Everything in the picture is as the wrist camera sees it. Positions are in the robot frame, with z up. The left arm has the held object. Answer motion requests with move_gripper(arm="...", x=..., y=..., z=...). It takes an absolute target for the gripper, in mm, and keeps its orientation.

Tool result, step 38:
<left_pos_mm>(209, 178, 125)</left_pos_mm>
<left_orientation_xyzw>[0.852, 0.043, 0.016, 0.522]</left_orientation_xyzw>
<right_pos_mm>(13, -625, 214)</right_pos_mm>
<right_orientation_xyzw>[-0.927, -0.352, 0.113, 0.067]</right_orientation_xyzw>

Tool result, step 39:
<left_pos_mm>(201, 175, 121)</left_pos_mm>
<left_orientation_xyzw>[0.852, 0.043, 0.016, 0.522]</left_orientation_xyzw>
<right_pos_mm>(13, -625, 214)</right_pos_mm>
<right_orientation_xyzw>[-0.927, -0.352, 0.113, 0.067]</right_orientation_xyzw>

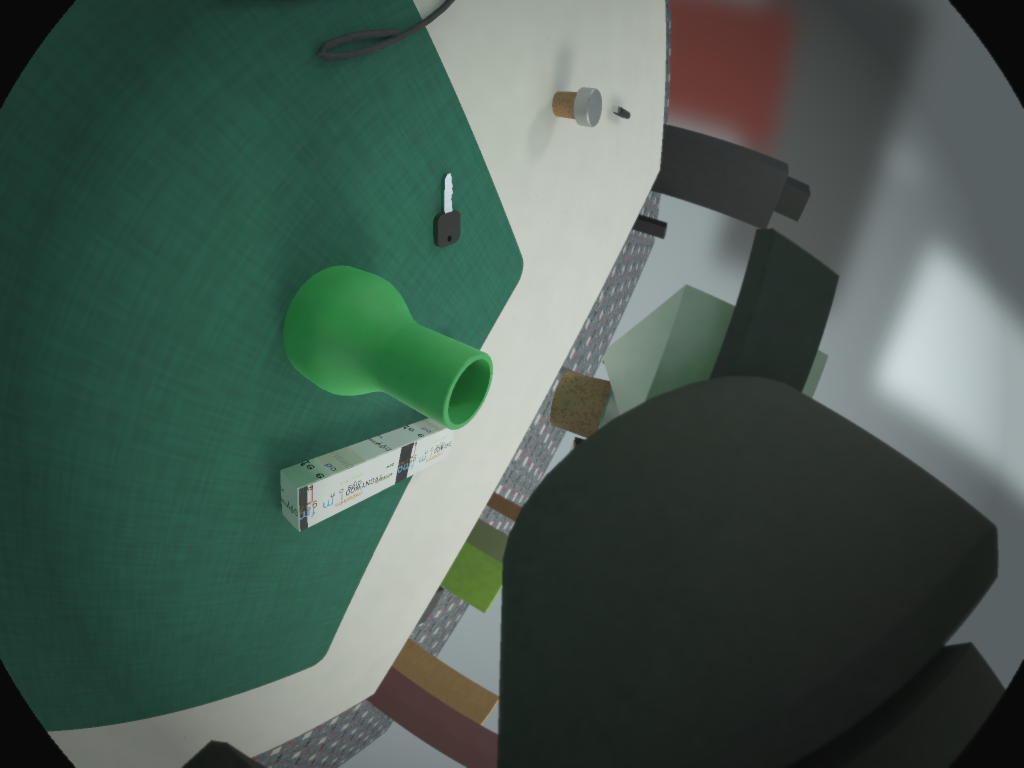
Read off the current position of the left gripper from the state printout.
(201, 175, 121)
